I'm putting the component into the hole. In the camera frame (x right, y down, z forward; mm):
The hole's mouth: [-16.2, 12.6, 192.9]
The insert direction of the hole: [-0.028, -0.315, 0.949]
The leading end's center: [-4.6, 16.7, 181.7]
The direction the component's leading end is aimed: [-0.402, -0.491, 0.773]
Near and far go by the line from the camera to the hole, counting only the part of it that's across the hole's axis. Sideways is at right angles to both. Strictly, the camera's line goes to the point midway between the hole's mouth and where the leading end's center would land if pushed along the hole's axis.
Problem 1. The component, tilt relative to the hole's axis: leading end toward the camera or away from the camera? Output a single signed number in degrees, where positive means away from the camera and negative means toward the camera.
-12
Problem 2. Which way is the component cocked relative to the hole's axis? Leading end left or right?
Left
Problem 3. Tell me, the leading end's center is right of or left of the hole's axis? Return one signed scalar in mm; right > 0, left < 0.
+11
